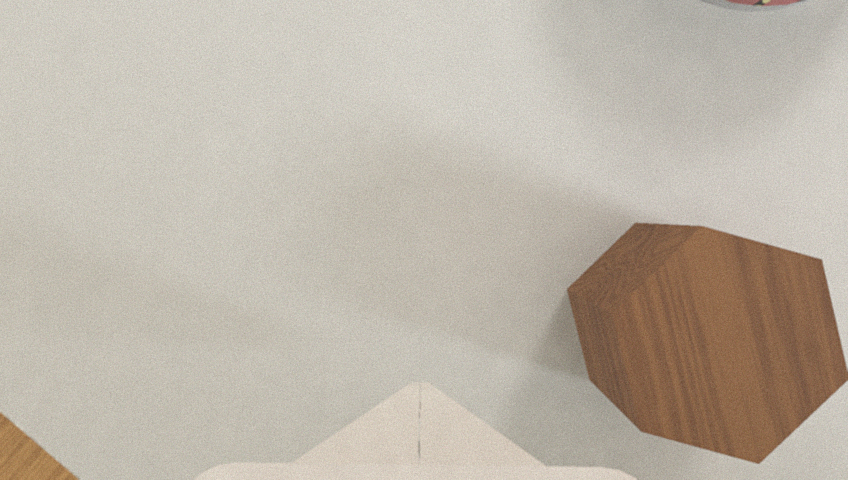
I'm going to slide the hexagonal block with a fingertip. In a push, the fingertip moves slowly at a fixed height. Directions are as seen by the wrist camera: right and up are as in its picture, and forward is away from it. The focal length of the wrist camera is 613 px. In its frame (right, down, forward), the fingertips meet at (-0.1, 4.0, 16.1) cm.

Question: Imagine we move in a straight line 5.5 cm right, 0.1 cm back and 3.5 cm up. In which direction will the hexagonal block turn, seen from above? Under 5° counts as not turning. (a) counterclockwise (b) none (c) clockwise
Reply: c
